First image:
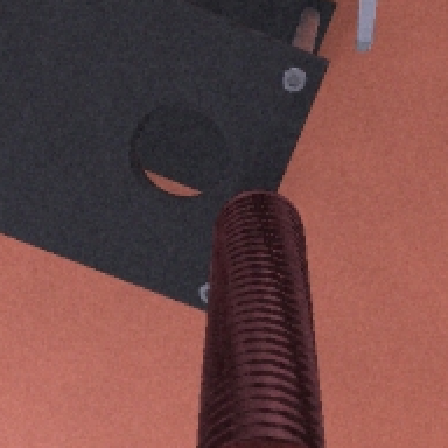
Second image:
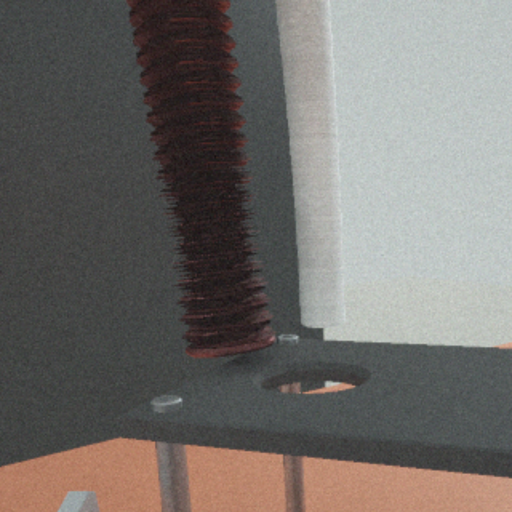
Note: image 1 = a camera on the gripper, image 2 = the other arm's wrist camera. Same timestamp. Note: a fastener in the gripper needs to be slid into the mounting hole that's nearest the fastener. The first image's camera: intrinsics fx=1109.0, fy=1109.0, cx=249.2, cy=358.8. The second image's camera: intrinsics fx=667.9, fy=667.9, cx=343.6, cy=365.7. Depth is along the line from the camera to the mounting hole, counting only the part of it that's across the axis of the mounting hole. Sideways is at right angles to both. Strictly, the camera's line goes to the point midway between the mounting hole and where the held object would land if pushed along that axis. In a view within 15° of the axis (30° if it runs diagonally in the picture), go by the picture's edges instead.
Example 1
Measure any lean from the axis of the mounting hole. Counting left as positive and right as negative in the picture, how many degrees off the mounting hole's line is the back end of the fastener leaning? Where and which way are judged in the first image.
-5°

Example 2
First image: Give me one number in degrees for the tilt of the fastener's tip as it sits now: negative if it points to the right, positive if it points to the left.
+5°

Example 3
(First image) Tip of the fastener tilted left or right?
Left

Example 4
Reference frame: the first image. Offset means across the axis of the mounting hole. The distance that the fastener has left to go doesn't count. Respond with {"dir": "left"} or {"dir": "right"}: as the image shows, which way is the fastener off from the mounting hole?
{"dir": "right"}

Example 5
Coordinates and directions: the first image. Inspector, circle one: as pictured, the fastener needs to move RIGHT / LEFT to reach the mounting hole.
Left

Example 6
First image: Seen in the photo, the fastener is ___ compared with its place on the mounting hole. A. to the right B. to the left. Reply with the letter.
A

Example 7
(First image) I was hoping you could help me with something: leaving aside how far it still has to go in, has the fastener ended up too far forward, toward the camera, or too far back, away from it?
back
